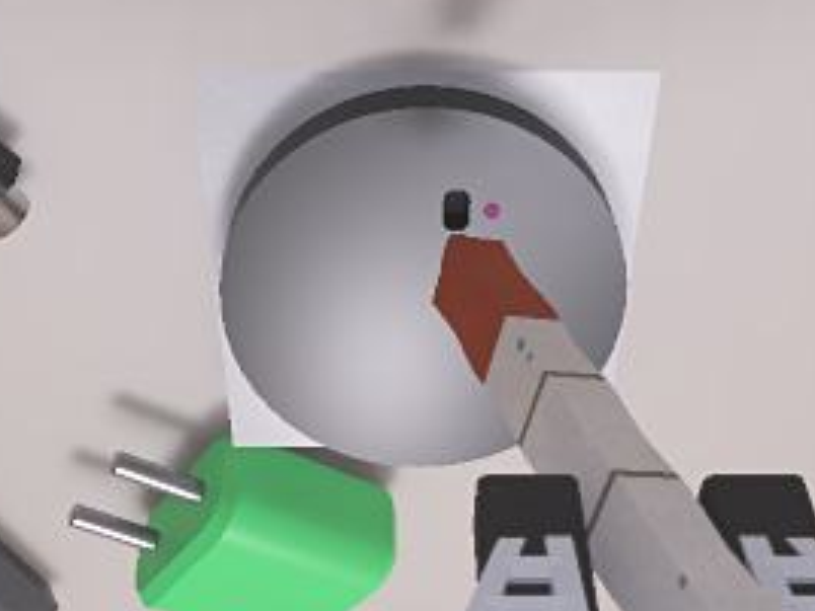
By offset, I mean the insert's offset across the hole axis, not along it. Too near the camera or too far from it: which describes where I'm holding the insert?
Too near the camera.

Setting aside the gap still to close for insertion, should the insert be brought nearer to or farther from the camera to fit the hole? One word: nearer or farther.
farther

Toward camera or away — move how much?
4.3 mm away from the camera.

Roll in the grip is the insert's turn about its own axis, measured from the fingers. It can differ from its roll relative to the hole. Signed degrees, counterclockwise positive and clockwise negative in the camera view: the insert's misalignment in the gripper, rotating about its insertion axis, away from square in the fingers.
-14°

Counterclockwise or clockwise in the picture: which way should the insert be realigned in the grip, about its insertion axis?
counterclockwise

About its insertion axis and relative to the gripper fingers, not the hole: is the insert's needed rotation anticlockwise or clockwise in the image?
anticlockwise

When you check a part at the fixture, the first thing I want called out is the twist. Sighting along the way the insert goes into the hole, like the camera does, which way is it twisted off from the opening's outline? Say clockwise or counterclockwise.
clockwise

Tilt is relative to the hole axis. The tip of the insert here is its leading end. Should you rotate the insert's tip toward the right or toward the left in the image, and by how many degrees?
Toward the right, 15°

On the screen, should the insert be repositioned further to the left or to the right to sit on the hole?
It should be repositioned further to the right.

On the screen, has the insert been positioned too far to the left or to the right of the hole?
It has been positioned too far to the left.
